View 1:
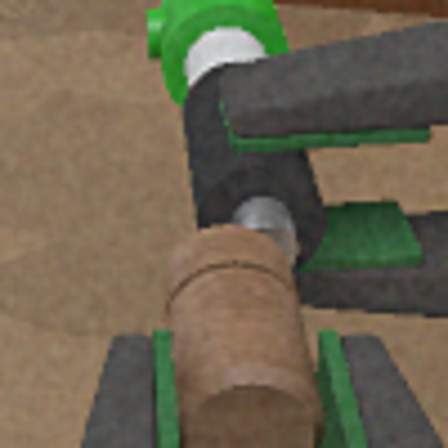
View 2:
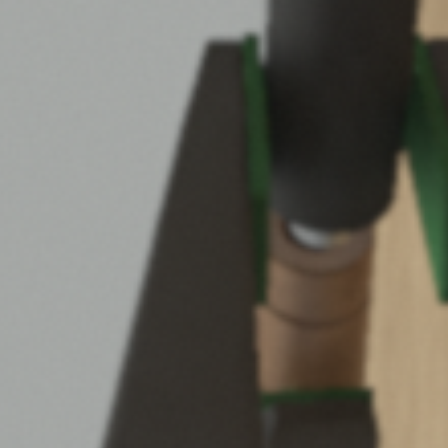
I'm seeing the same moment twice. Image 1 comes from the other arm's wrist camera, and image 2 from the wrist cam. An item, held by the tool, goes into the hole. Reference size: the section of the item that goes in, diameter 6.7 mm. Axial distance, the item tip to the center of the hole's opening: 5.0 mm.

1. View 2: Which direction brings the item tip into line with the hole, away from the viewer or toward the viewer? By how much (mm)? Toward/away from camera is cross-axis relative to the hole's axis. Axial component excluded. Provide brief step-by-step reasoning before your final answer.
View 2: tip at (321, 223), hole at (315, 222)
View 1: tip at (267, 251), hole at (226, 278)
Let g be the gap along the axis, d the offset away from view 2's camera, and s the offset to the right in view 2
s ≈ 0.7 mm
In view 2 it looks 0.0 mm out along the axis: 0.69 g + 0.72 d = 0.0
In view 1 it looks 4.7 mm across the axis (right is positive): -1.0 d = 4.7
Solving: g = 4.9 mm, d = -4.7 mm
So: away, 4.7 mm
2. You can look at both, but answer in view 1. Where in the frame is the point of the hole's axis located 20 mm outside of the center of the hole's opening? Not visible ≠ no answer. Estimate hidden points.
(212, 181)
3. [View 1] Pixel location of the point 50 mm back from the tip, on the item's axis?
(227, 67)
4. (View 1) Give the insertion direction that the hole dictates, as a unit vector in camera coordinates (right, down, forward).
[0.00, 0.37, -0.93]
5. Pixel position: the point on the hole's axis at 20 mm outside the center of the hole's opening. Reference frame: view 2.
(321, 75)
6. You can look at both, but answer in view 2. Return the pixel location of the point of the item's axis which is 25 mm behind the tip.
(341, 25)
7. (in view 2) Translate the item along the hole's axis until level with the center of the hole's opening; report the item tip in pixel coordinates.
(320, 258)
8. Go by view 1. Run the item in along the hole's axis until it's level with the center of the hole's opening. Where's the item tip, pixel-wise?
(273, 278)
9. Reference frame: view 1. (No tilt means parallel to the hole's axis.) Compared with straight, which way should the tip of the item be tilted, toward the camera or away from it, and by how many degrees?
Away from the camera, 2°
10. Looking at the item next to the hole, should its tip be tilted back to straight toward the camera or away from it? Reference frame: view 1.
Its tip should be tilted back away from the camera.
